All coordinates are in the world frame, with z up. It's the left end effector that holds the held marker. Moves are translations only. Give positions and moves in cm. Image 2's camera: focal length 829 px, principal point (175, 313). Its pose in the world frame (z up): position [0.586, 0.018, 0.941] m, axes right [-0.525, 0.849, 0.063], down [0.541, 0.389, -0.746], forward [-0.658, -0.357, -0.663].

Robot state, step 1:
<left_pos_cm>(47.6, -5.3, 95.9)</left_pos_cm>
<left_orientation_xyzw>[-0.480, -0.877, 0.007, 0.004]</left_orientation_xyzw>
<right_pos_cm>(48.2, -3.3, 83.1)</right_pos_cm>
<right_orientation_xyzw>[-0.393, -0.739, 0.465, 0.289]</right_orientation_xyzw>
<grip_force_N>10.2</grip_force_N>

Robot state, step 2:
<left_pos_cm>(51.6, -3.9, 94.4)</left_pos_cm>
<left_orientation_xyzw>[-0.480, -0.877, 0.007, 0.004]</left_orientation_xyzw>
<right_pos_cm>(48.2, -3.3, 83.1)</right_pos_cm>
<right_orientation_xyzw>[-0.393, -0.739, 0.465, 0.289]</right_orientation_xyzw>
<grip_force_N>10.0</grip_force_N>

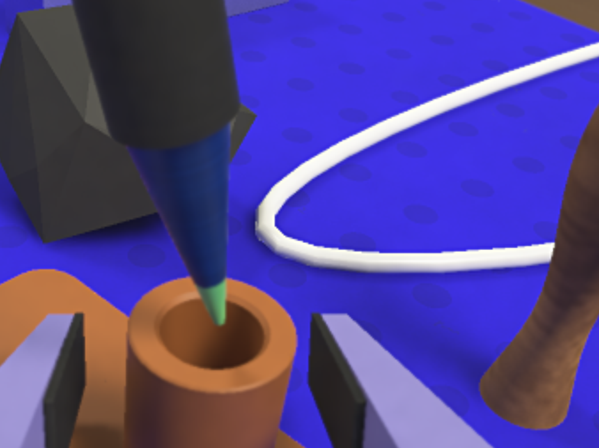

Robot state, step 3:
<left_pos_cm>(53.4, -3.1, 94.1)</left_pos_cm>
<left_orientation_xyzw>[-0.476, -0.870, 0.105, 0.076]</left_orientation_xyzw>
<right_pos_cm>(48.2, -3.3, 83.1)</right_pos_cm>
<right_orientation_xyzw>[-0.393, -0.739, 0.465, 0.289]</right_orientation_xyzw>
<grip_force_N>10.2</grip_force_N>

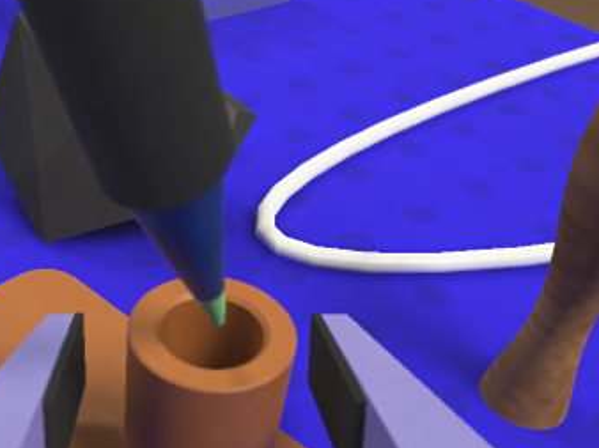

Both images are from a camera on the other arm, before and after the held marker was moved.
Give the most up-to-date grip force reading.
10.2 N
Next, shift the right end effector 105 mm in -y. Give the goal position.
(48.2, -13.8, 83.1)
